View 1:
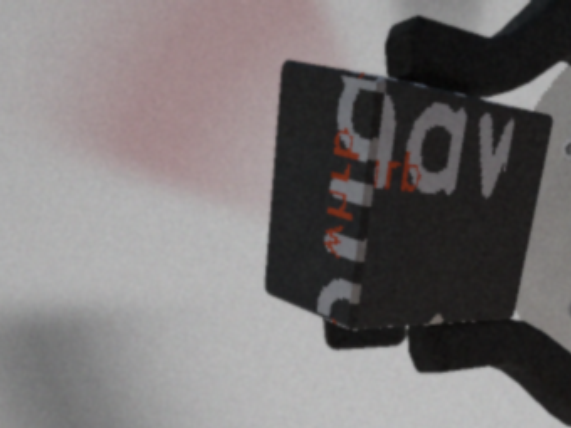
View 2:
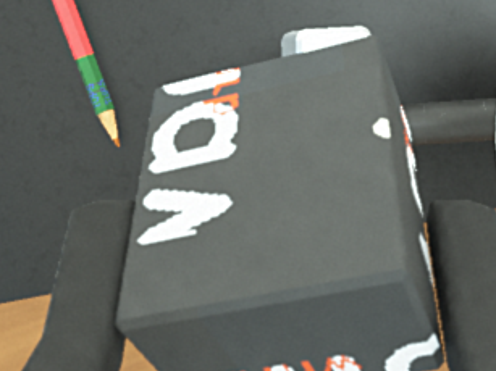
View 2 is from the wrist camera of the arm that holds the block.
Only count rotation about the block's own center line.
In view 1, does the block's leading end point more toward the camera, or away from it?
toward
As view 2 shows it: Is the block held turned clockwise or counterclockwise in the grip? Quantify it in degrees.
18° counterclockwise
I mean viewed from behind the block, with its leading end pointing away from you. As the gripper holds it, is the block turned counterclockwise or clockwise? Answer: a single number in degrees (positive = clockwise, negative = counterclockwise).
-18
